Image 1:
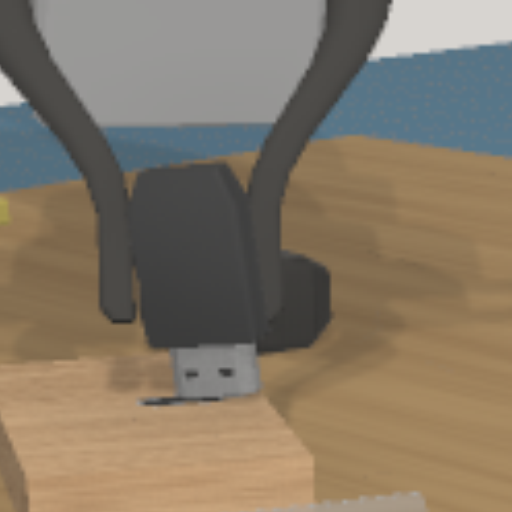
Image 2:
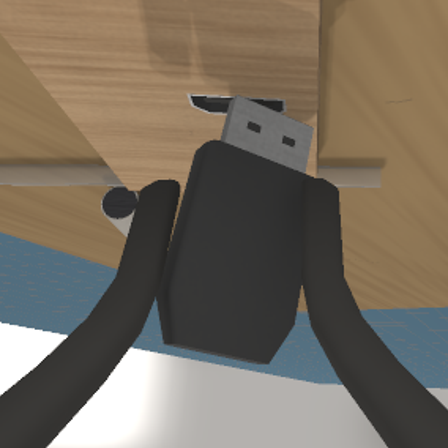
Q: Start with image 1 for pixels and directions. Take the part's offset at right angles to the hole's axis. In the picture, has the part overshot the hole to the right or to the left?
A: It has overshot to the right.
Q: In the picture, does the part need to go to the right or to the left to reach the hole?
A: It needs to go to the left.
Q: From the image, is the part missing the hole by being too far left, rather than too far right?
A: No
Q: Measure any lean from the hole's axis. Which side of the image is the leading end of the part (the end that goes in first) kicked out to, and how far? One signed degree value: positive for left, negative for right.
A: -6°
